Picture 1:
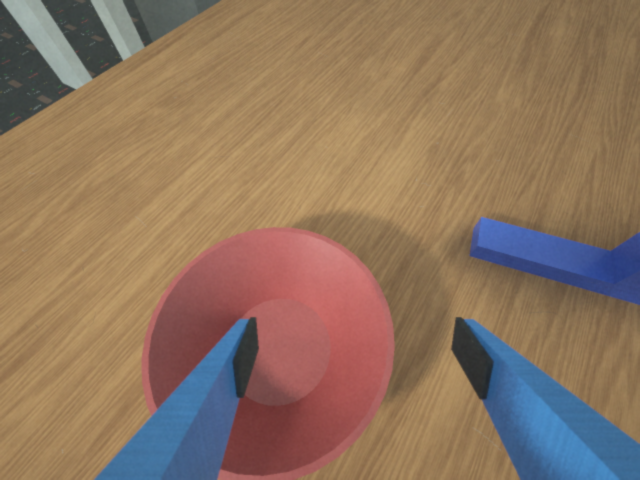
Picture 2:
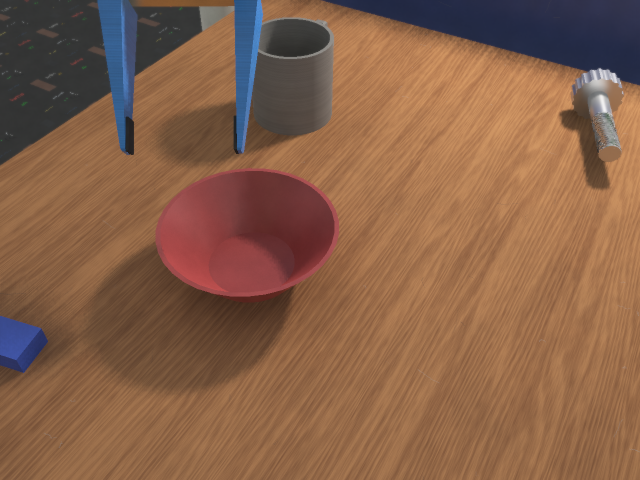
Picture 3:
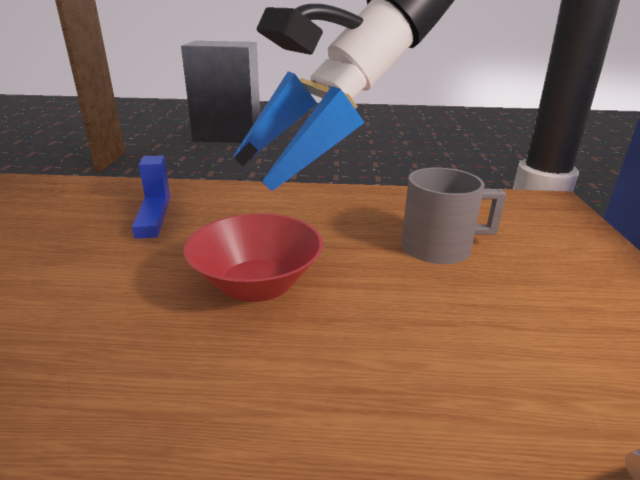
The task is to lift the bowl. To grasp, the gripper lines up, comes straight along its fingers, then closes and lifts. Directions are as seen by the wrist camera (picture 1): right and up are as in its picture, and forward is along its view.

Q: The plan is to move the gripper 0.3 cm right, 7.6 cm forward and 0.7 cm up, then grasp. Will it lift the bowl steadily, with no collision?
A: No.

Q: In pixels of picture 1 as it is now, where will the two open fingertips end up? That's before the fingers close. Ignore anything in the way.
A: (287, 285) and (406, 285)
